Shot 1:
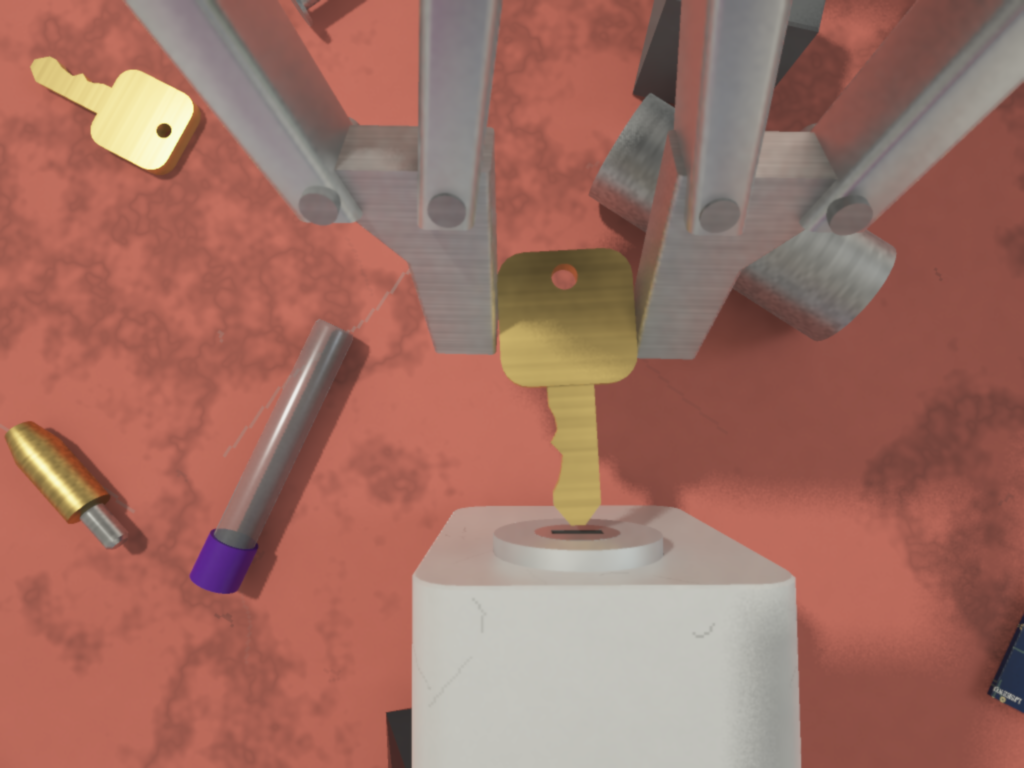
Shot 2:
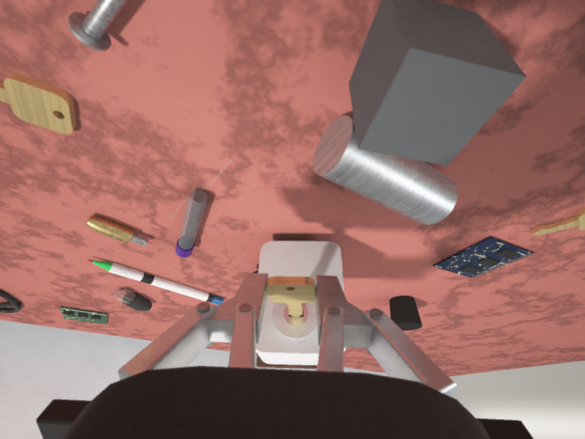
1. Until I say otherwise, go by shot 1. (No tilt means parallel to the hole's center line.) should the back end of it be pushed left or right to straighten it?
right
